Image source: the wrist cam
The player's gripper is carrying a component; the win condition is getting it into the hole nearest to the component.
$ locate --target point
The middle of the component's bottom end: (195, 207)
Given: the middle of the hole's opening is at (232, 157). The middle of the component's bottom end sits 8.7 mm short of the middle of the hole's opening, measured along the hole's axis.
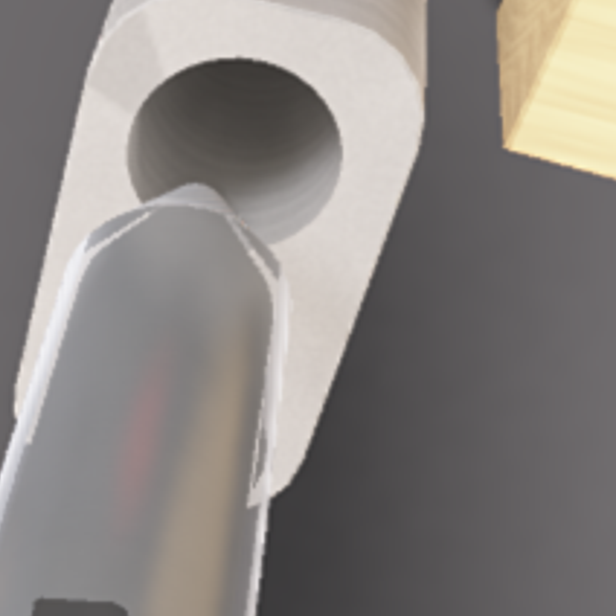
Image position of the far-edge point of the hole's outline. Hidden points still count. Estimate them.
(213, 248)

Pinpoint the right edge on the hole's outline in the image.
(339, 175)

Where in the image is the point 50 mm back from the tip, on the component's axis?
(136, 479)

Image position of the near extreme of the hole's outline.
(253, 58)

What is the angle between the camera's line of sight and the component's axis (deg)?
29°

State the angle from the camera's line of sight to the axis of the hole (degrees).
27°

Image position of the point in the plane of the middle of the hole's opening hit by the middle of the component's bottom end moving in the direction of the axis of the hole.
(203, 170)

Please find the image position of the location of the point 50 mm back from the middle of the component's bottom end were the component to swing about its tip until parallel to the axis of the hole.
(136, 479)

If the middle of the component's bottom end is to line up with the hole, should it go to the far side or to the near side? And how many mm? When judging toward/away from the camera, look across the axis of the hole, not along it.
Near side, 2.2 mm
